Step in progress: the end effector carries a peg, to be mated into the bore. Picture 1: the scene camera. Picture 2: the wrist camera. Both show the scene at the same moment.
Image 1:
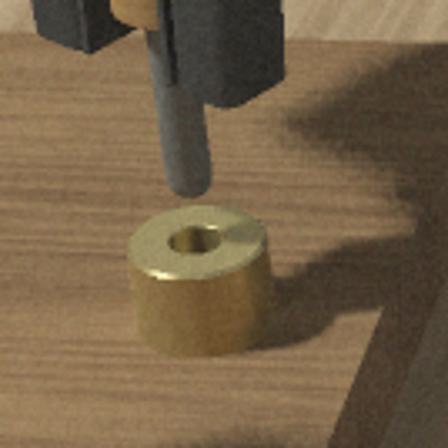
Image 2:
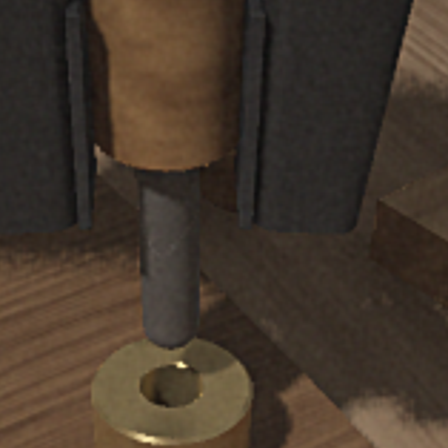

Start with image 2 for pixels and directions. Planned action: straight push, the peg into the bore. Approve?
Yes. It's lined up and straight, so push it straight in.
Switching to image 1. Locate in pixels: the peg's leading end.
(192, 195)
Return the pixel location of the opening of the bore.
(196, 239)
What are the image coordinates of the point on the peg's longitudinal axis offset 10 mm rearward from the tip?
(180, 110)
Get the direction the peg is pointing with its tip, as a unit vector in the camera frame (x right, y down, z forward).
[0.11, 0.80, 0.59]
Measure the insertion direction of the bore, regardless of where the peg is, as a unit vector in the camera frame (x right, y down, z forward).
[0.10, 0.80, 0.59]
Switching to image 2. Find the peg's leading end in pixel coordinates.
(171, 342)
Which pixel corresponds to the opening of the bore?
(171, 384)
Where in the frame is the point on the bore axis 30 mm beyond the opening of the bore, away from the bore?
(169, 106)
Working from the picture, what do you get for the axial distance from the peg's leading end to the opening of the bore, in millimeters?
5.2 mm
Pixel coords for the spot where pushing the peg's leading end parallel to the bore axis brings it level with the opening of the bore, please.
(171, 383)
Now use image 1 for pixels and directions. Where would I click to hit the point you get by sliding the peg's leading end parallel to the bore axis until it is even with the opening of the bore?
(197, 238)
